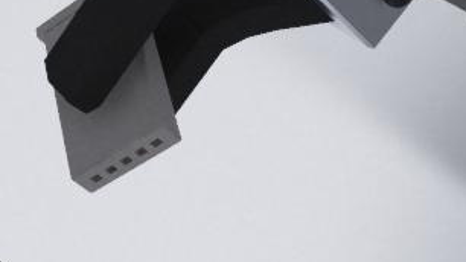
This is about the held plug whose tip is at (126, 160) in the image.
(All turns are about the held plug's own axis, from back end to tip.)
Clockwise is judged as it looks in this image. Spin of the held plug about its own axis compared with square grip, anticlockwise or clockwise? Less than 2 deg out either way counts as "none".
Clockwise
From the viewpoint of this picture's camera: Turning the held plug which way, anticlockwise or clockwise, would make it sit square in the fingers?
Anticlockwise
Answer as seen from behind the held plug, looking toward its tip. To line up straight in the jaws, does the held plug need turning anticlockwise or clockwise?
Clockwise
